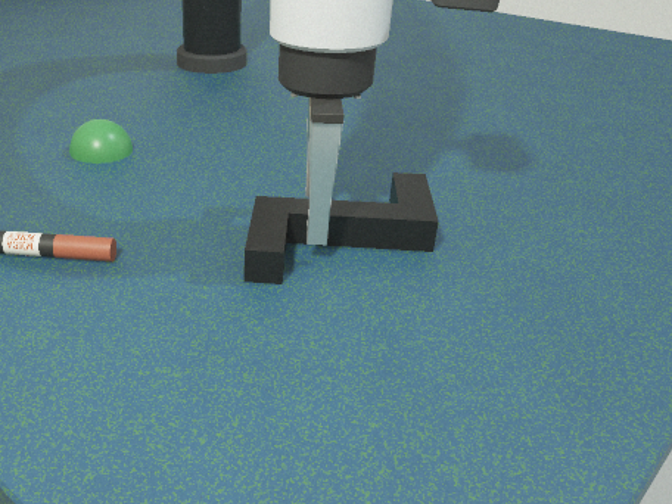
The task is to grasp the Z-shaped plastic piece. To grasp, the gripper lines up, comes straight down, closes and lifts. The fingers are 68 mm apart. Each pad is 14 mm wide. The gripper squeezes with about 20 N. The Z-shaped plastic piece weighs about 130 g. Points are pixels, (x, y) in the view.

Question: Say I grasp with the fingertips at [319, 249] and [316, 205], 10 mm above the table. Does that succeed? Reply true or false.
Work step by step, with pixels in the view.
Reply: Way in: clear.
The fingers overlap it by 14 mm from their tips.
Width at the pads: 24 mm
Once gripped, the pads press on it head-on.
Weight: about 130 g
Center of mass: [342, 223], 18 mm horizontally from the middle of where it's gripped
The pads can hold that.
Answer: true
